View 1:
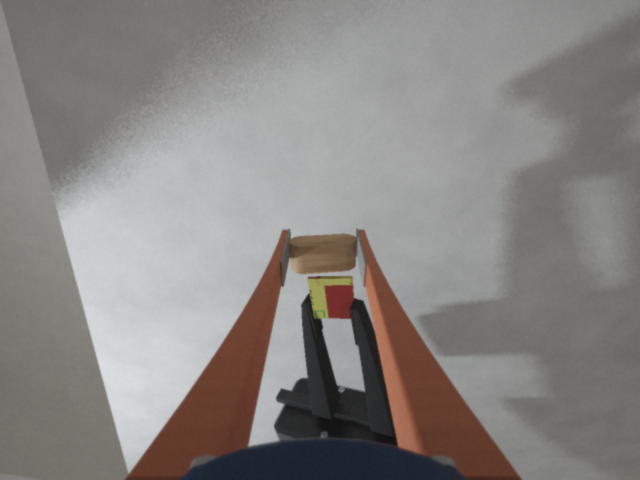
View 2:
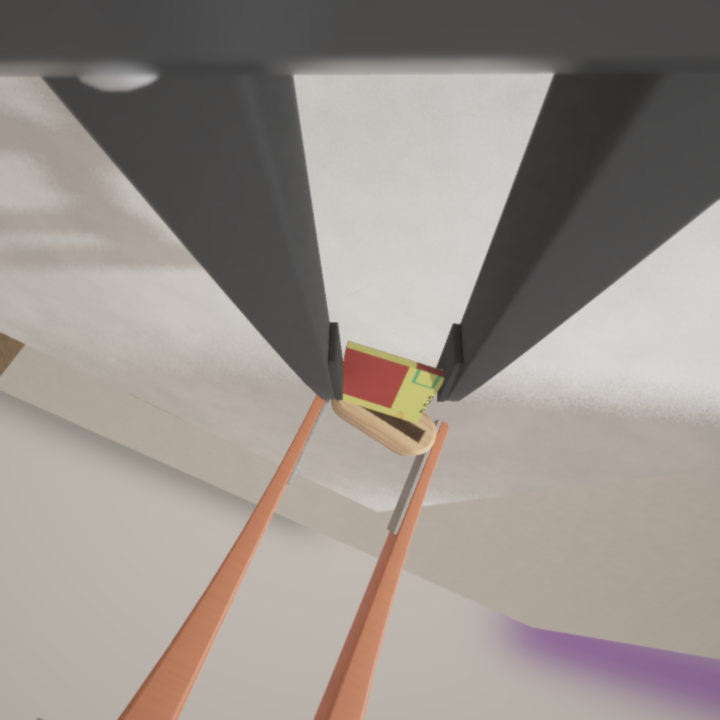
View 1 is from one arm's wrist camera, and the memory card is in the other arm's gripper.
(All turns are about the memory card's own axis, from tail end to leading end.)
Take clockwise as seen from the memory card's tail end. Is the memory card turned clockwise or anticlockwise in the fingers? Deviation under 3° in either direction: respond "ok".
clockwise
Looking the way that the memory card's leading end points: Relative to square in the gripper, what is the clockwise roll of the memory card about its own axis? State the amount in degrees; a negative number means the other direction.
15
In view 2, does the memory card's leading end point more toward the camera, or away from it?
away
